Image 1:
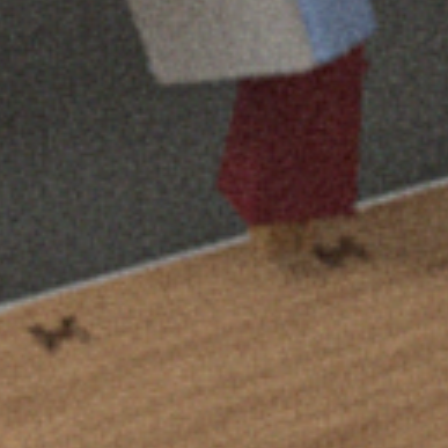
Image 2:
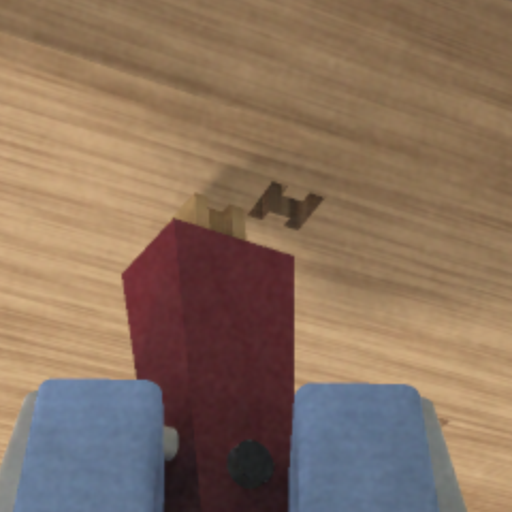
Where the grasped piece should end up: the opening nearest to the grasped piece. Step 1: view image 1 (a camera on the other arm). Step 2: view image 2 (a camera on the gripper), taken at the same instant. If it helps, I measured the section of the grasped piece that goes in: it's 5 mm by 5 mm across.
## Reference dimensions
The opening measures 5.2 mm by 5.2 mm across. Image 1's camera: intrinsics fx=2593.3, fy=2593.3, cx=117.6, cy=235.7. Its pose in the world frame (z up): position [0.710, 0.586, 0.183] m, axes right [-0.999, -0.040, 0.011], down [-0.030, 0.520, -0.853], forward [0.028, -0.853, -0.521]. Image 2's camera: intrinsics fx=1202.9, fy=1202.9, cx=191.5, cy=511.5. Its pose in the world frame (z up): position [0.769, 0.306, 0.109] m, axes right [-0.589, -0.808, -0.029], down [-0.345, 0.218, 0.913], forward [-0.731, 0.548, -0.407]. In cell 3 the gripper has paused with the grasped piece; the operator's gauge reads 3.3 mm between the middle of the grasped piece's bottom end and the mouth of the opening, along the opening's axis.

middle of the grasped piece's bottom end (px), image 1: (279, 244)
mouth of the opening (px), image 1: (339, 252)
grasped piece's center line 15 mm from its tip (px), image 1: (297, 115)
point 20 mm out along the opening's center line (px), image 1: (350, 85)
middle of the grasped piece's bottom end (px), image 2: (204, 215)
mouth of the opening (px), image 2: (285, 206)
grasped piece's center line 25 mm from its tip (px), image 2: (222, 477)
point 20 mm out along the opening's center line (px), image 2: (286, 400)
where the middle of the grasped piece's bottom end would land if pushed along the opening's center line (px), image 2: (204, 184)
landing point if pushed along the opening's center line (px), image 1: (278, 271)
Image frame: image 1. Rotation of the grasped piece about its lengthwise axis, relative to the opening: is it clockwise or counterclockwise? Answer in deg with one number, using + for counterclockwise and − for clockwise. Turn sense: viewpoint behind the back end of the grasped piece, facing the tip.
-8
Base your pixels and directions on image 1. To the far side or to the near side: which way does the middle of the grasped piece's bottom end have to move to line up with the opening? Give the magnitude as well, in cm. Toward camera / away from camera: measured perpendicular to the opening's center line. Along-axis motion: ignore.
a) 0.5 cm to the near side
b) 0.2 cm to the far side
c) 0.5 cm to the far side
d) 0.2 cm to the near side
c
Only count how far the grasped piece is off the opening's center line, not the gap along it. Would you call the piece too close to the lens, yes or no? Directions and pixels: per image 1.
Yes
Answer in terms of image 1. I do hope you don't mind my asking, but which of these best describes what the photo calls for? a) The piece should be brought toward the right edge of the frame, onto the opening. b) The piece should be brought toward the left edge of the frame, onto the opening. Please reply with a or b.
a
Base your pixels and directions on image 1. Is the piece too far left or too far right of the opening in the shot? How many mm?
Left, 6 mm
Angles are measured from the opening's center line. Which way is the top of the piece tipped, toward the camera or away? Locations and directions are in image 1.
away
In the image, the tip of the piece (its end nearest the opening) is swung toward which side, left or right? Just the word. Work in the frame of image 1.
left
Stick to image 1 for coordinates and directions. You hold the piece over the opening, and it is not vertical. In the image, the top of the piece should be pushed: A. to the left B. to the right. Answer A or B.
A
